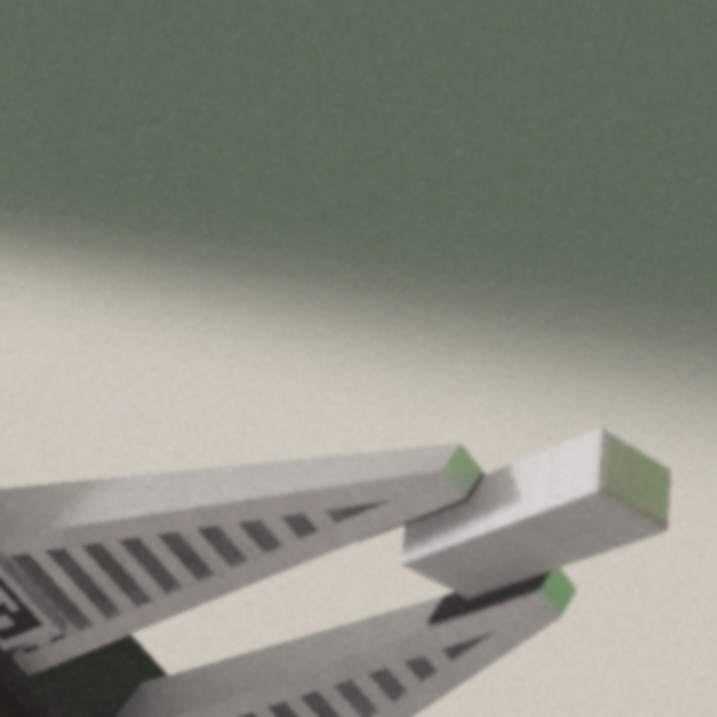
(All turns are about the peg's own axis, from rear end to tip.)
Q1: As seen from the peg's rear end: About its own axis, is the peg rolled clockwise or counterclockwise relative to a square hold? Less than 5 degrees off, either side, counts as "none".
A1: Clockwise

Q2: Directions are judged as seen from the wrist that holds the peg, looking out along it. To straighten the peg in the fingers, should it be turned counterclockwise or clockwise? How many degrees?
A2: Counterclockwise, 26 degrees

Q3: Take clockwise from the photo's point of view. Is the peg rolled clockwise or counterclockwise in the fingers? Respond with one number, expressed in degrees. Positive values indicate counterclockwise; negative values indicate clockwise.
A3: 26
